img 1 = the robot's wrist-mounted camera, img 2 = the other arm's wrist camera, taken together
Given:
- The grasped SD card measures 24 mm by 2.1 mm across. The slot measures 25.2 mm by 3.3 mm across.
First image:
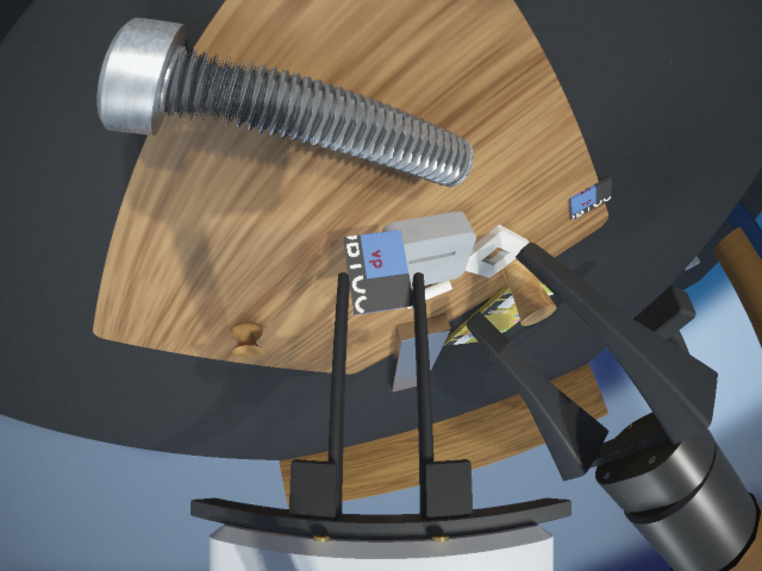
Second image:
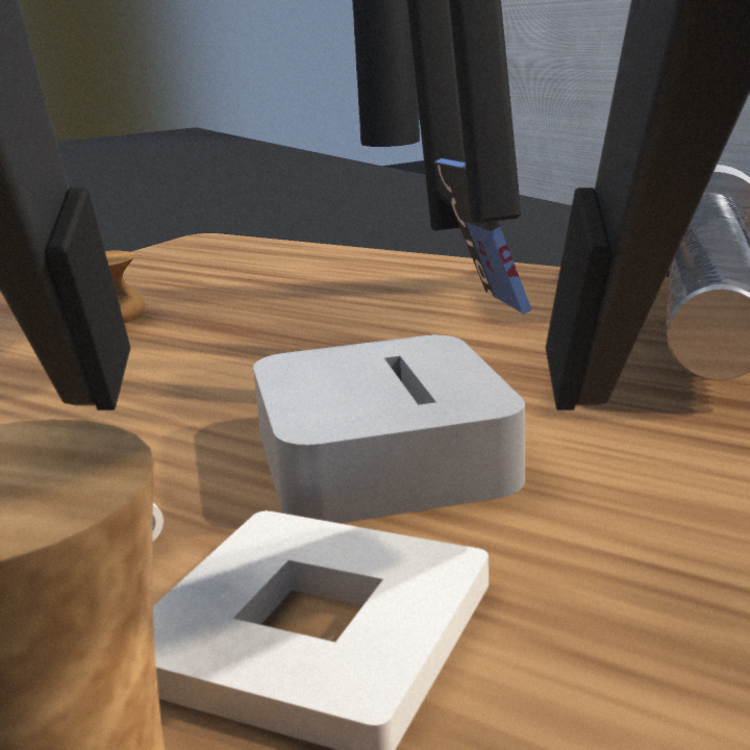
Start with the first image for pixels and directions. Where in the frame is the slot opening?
(432, 257)

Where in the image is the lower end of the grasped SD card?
(372, 234)

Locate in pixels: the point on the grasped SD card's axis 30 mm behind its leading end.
(383, 305)

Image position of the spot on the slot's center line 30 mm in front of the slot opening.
(452, 309)

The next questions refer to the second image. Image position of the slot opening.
(408, 378)

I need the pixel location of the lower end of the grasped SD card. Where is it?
(507, 300)

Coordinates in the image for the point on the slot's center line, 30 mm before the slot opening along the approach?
(401, 213)

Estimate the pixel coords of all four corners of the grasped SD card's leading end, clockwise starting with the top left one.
(485, 292), (494, 288), (532, 310), (523, 314)

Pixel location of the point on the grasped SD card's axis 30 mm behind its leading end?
(457, 172)

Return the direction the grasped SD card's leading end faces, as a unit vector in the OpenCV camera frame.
[0.39, 0.86, 0.33]

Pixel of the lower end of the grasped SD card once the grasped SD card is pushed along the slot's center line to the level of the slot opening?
(507, 312)

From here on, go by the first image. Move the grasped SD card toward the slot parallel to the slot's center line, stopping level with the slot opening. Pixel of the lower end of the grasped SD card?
(370, 229)

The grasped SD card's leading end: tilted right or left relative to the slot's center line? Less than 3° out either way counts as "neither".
Right

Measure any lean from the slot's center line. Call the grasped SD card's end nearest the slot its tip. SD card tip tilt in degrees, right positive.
8.8

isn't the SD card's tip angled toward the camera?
yes

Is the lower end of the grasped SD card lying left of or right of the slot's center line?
Left

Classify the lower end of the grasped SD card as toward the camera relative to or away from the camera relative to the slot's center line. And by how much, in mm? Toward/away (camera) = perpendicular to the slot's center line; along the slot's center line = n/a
Toward, 38 mm

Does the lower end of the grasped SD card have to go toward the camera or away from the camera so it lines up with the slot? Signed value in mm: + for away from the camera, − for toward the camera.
38
